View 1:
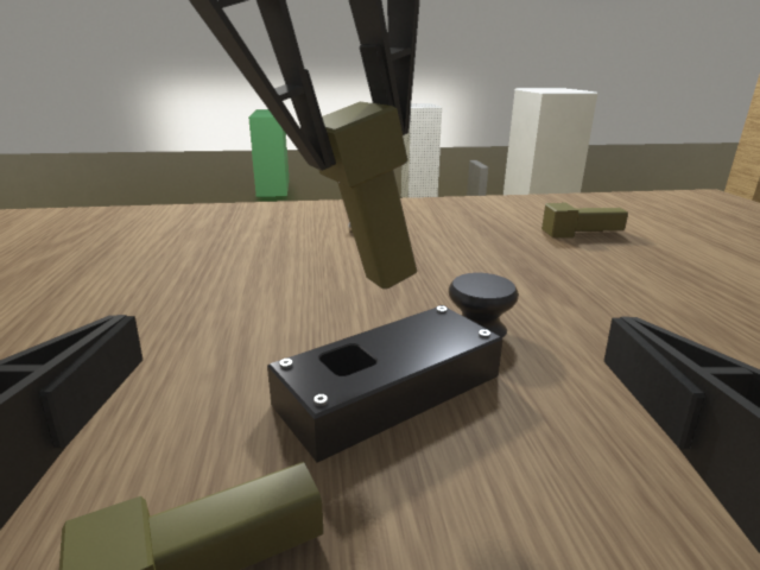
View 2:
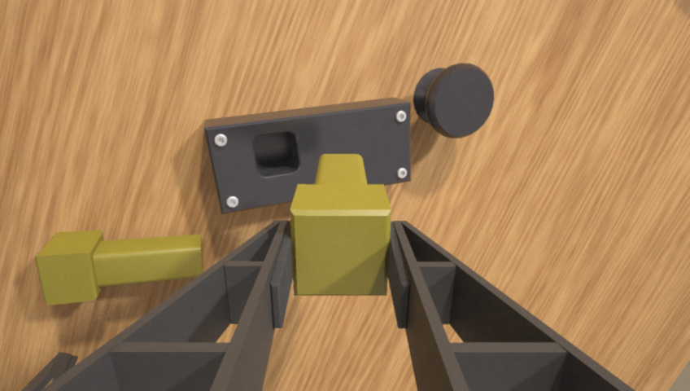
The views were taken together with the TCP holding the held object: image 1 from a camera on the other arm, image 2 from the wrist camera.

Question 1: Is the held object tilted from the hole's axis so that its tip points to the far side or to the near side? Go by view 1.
far side

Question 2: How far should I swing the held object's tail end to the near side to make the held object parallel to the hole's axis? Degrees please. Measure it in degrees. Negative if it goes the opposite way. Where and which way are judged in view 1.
-8.3

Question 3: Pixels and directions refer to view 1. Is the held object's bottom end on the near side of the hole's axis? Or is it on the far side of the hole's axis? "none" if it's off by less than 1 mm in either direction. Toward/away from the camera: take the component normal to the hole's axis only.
far side

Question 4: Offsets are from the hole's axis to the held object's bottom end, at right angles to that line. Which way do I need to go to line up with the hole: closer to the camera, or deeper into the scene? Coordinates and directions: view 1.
Closer to the camera.
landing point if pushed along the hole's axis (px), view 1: (390, 346)
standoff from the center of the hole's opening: 32.1 mm
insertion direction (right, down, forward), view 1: [-0.01, 0.91, 0.41]
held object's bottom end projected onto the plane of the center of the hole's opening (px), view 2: (320, 153)

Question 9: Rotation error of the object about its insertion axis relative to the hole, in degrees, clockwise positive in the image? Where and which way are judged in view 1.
+4.6

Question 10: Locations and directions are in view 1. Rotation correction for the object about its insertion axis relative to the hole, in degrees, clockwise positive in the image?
-4.6
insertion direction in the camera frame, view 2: [-0.29, -0.34, 0.90]
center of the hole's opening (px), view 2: (277, 155)
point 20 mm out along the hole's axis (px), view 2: (284, 168)
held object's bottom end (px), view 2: (340, 174)
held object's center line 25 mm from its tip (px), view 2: (340, 199)

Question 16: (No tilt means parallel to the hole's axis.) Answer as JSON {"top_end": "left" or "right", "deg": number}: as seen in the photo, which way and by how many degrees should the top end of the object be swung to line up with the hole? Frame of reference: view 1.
{"top_end": "right", "deg": 14.1}
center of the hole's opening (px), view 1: (347, 358)
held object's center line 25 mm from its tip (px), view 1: (375, 214)
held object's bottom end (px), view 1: (391, 273)
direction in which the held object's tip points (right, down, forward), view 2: [-0.01, -0.35, 0.94]
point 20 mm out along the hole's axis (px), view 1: (346, 313)
